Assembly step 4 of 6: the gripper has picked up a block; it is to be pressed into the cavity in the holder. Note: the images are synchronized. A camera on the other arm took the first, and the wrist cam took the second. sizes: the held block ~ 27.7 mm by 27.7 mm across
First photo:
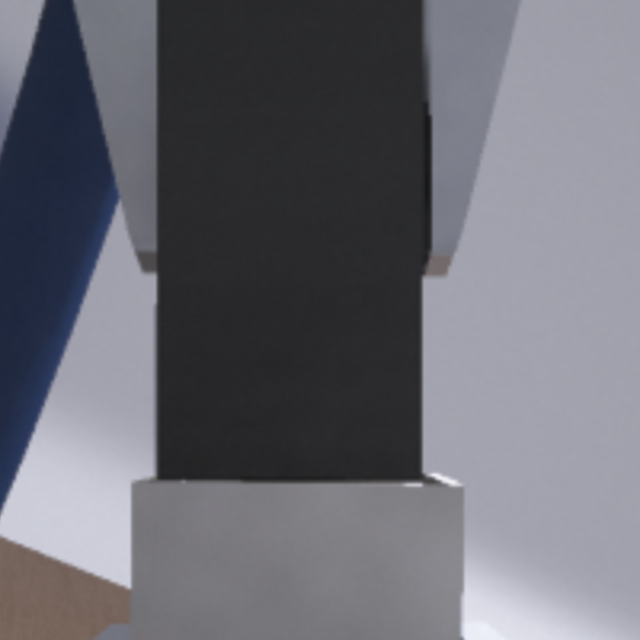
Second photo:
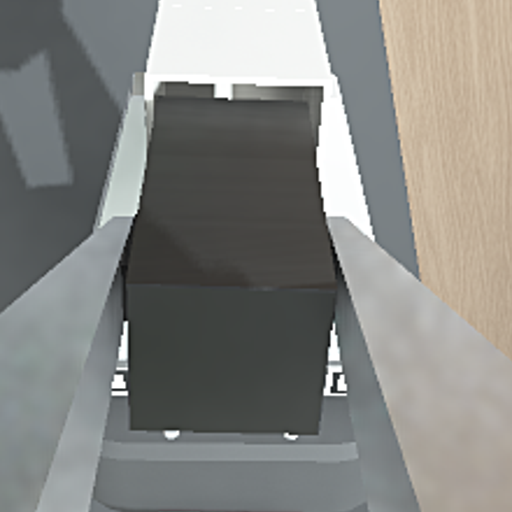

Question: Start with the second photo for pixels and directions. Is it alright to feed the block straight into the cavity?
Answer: Yes. It's lined up and straight, so push it straight in.

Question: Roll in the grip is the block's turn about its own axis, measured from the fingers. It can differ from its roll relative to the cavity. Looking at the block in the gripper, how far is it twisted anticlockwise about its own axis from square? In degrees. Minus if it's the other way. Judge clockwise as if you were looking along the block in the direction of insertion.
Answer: -2
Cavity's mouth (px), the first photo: [302, 477]
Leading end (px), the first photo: [293, 475]
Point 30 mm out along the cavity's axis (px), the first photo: [304, 219]
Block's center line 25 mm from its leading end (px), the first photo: [294, 259]
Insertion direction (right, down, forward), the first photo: [-0.01, 1.00, 0.01]
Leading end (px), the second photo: [230, 161]
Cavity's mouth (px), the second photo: [235, 156]
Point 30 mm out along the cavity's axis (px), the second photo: [236, 257]
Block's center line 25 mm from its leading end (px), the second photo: [229, 243]
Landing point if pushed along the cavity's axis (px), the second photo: [230, 160]
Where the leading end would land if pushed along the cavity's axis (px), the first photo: [293, 477]

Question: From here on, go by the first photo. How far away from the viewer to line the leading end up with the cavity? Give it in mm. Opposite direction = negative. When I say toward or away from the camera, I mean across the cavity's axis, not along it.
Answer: 1.0

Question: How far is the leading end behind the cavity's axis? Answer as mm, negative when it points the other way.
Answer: -1.0

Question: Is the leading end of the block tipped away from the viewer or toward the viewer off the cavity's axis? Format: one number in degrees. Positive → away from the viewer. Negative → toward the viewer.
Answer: 0
